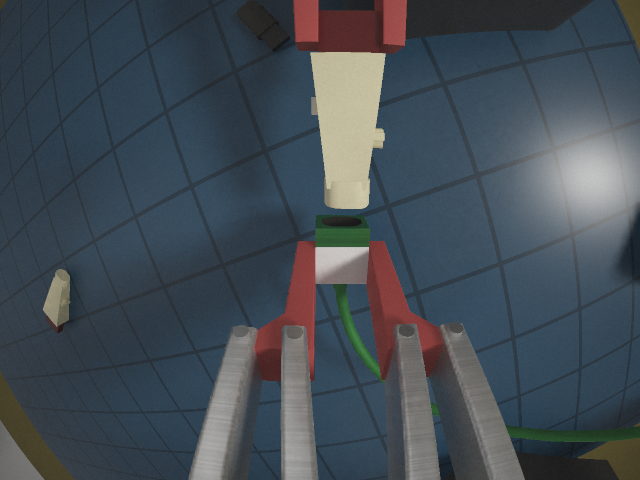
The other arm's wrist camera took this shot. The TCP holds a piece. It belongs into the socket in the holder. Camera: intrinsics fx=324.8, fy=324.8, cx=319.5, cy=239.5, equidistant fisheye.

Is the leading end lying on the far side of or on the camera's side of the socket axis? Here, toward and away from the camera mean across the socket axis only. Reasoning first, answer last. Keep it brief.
Leading end at (346, 204), socket at (341, 221)
Gap along the axis ≈ 10.1 mm
Pushed straight in, it lands at (345, 230)
Its miss has a component of 9.3 px towards the camera
Scale that way ≈ 0.91 px/mm
Offset = 9.3 / 0.91 = 10.2 mm
Answer: camera's side
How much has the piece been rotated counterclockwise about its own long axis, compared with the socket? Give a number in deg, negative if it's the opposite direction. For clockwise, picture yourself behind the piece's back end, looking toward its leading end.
-7
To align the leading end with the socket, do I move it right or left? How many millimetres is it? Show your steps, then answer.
Leading end at (346, 204), socket at (341, 221)
Gap along the axis ≈ 10.1 mm
Pushed straight in, it lands at (345, 230)
Its miss has a component of 4.3 px right
Scale that way ≈ 2.62 px/mm
Offset = 4.3 / 2.62 = 1.6 mm
Answer: left, 1.6 mm
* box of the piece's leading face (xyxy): [325, 200, 367, 209]
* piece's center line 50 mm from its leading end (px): (348, 61)
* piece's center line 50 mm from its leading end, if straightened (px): (348, 61)
